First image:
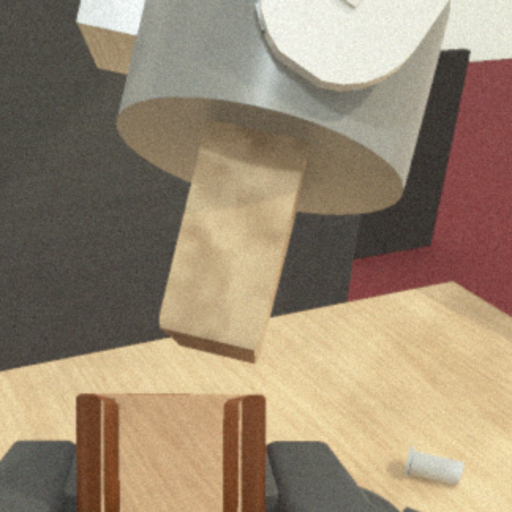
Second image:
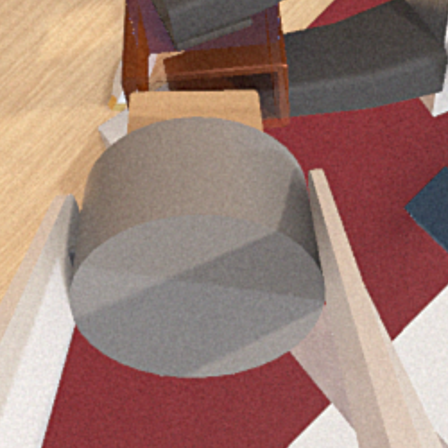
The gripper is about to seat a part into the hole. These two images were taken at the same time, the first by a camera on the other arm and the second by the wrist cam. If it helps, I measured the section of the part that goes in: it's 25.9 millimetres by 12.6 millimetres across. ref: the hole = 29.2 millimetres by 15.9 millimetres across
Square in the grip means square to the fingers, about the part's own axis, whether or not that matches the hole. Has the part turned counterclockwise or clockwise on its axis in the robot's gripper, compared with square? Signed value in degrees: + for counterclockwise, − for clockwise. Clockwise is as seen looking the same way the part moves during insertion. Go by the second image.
-6

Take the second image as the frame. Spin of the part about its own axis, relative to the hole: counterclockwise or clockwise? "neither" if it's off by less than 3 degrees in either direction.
clockwise

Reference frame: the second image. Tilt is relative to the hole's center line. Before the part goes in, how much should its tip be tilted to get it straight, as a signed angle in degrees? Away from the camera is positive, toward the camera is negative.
-14°

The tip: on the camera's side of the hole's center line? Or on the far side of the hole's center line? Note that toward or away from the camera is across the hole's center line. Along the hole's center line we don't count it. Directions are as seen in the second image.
camera's side

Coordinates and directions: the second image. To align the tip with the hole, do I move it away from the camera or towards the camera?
away
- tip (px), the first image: (212, 347)
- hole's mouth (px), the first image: (171, 396)
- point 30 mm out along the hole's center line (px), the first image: (172, 169)
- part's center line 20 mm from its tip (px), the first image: (248, 203)
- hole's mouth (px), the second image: (208, 104)
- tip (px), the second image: (194, 114)
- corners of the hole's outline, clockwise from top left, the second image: (136, 87), (273, 75), (276, 120), (147, 131)
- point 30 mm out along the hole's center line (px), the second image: (213, 225)
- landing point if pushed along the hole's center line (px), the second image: (193, 89)
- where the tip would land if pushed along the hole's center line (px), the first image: (212, 397)

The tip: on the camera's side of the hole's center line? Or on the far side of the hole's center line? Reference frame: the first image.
far side

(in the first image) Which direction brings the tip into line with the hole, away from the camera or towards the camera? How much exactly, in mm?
3 mm towards

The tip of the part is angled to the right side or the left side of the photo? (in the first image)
It is angled to the left side.
